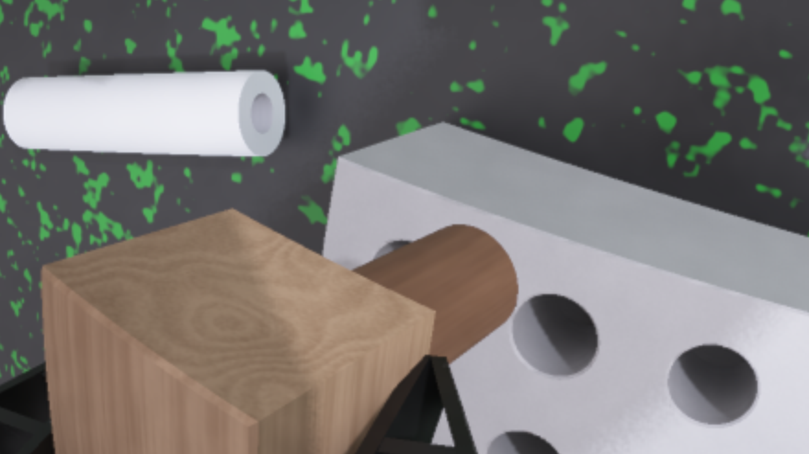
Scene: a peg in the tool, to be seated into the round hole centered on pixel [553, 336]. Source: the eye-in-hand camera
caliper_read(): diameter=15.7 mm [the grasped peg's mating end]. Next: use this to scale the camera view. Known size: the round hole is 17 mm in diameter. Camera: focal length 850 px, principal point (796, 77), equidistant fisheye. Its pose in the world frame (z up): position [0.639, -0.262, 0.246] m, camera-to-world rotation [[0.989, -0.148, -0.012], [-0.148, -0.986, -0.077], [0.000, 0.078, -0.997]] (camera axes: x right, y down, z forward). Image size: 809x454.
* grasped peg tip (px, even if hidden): (474, 275)
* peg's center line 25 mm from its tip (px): (375, 334)
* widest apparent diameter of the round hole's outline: 90 px
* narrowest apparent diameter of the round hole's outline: 77 px
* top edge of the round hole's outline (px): (550, 294)
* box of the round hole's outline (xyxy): [511, 294, 596, 377]
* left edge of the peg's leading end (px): (439, 271)
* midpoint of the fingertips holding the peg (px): (285, 358)
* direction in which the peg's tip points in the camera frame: [0.13, -0.07, 0.99]
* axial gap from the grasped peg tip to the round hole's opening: 37.7 mm
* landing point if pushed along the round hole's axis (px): (548, 213)
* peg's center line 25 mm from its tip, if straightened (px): (399, 339)
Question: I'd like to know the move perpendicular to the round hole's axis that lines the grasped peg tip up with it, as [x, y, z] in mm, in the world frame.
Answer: [-4.3, -23.8, 0.0]
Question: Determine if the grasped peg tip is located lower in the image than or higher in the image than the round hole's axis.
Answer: higher
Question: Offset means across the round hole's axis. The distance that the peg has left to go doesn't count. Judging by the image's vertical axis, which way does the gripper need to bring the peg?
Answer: Down
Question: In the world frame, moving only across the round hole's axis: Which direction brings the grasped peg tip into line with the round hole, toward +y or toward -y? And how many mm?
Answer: 23.8 mm -y
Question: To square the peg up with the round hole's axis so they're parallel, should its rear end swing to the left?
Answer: no
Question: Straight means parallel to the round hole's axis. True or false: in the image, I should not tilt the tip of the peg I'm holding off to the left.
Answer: False
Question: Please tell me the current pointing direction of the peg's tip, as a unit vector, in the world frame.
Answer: [0.13, -0.02, -0.99]
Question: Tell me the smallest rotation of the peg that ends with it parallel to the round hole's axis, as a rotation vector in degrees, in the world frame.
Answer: [1, 7, 0]
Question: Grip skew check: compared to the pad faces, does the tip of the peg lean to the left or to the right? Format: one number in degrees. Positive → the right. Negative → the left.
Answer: +7
